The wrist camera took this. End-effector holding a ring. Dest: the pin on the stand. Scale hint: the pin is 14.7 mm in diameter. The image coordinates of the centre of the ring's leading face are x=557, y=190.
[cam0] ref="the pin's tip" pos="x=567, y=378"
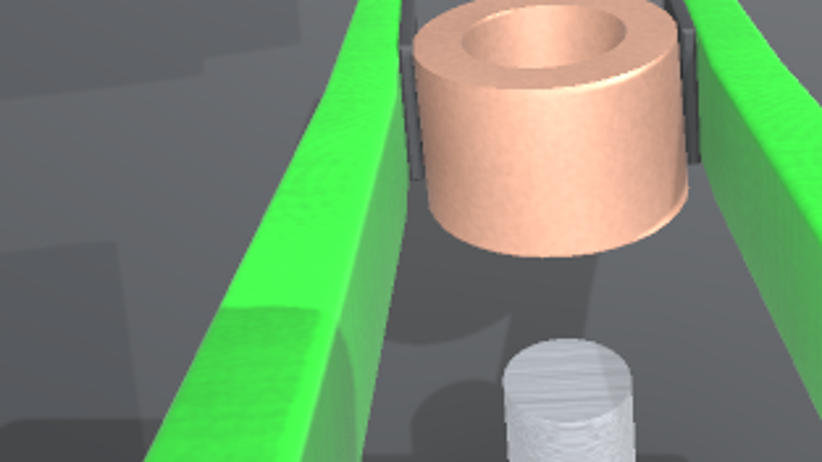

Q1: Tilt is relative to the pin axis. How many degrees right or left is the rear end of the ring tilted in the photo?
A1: 2° left.
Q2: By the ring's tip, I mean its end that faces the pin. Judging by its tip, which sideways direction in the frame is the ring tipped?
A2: Right
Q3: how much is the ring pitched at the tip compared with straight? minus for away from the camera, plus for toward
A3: +3°
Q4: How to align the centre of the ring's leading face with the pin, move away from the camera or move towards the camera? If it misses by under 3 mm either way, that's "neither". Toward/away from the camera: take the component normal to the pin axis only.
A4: neither
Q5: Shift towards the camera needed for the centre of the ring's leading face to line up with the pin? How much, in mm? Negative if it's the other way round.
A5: +1
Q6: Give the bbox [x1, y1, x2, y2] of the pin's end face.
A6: [503, 338, 631, 422]
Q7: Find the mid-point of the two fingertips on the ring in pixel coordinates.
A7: x=542, y=51
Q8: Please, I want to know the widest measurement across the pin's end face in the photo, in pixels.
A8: 128 px
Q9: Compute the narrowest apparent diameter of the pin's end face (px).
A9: 83 px
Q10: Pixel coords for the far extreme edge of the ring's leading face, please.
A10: x=553, y=133
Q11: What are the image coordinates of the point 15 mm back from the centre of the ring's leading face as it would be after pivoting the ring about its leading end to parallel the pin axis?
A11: x=549, y=66
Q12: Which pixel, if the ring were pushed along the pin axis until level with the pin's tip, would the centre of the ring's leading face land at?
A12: x=568, y=373
